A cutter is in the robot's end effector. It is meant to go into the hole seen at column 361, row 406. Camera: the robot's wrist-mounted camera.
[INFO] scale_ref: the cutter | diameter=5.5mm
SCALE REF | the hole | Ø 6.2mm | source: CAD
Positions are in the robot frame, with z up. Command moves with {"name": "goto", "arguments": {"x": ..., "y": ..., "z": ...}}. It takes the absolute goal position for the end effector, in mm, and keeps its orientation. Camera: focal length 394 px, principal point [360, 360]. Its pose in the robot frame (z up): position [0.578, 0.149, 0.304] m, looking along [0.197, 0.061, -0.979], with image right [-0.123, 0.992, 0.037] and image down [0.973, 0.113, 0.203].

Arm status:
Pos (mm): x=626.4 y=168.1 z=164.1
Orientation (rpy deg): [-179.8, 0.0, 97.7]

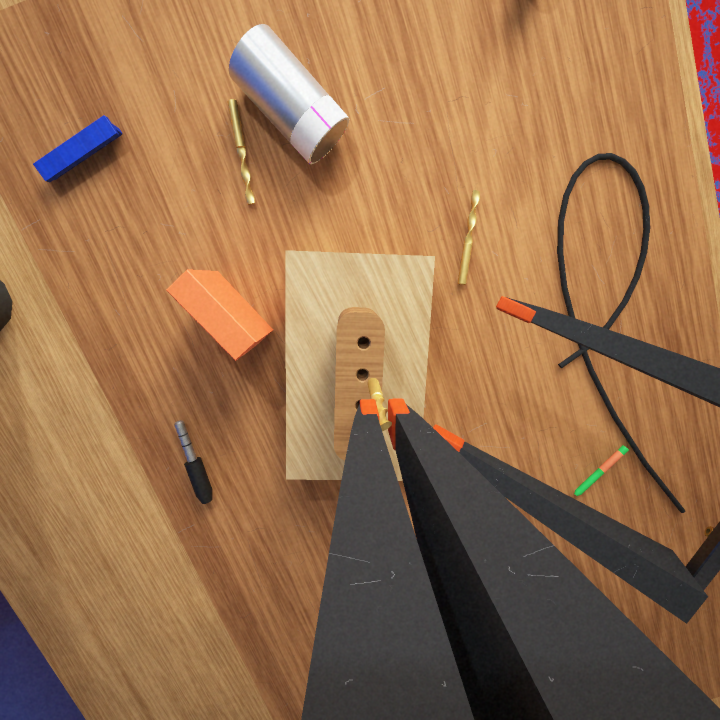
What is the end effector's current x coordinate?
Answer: 626.4
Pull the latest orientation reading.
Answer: [-179.8, 0.0, 97.7]
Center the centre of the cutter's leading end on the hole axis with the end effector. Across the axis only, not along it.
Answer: {"name": "goto", "arguments": {"x": 642.0, "y": 164.7, "z": 164.1}}
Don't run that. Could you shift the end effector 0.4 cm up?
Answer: {"name": "goto", "arguments": {"x": 626.4, "y": 168.1, "z": 168.1}}
